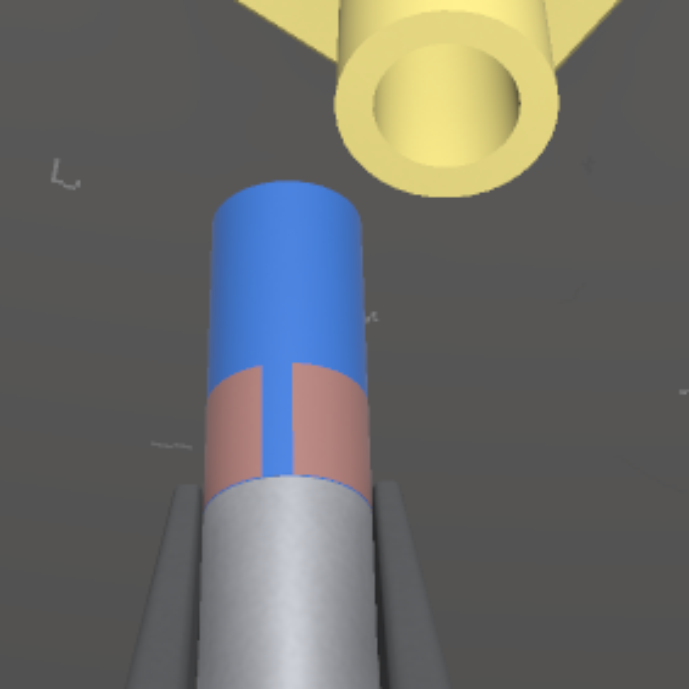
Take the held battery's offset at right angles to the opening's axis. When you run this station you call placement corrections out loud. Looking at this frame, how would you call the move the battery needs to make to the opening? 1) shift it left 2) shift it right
2
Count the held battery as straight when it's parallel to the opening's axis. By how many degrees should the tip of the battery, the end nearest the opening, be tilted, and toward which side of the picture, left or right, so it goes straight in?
2.5° to the right
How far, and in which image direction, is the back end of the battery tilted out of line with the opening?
2.5° to the right
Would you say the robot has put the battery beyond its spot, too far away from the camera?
Yes
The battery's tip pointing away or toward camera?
toward
